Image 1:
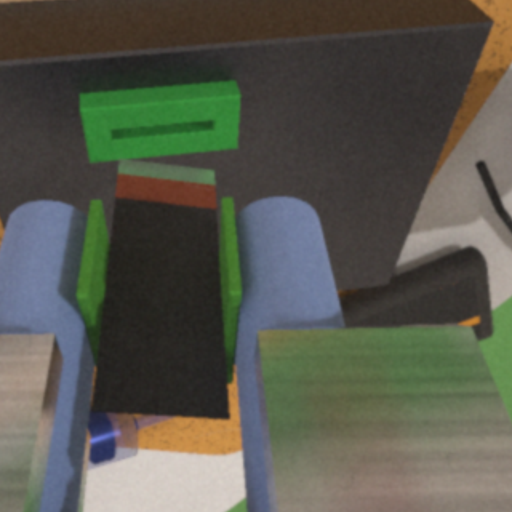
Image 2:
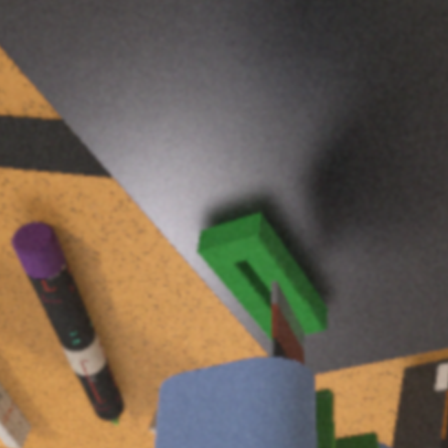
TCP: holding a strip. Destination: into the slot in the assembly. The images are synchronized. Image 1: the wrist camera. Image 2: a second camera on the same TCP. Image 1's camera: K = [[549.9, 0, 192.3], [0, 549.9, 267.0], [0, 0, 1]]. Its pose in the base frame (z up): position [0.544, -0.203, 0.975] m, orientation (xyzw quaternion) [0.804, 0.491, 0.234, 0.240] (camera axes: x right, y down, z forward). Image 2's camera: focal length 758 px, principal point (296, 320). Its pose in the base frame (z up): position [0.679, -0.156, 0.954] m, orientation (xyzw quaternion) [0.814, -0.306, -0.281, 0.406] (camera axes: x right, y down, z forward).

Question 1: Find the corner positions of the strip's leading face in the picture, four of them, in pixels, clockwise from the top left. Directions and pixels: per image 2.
(271, 281), (277, 280), (304, 330), (299, 331)
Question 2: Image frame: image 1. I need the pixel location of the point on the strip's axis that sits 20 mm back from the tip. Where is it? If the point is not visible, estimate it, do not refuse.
(165, 248)
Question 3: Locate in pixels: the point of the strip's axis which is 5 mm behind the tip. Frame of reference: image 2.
(288, 334)
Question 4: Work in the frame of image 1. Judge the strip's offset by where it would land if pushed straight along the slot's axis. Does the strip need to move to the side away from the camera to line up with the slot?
No
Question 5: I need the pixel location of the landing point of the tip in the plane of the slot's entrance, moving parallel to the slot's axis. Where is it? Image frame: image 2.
(290, 288)
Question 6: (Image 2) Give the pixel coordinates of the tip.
(288, 307)
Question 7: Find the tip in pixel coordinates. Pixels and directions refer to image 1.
(167, 166)
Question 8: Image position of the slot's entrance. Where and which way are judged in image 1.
(163, 131)
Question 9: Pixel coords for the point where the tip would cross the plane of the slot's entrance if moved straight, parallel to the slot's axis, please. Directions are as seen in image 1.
(164, 152)
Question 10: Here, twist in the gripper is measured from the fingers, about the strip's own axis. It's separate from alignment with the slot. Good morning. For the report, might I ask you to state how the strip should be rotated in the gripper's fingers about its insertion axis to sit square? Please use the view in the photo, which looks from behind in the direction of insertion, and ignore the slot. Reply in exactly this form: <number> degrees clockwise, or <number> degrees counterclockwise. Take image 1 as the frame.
10 degrees counterclockwise
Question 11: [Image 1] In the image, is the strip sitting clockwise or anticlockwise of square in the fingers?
clockwise
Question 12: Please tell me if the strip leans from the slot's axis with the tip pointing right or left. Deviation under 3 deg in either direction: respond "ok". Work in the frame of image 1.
Right
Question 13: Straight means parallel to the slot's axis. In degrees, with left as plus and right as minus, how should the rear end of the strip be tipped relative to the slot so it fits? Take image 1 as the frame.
-7°
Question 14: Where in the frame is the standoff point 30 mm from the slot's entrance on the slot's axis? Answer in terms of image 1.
(186, 254)
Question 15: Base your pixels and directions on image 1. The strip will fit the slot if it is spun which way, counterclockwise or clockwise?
counterclockwise
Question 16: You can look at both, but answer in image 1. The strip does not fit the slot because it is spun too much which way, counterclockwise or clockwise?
clockwise
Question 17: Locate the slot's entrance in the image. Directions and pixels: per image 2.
(265, 294)
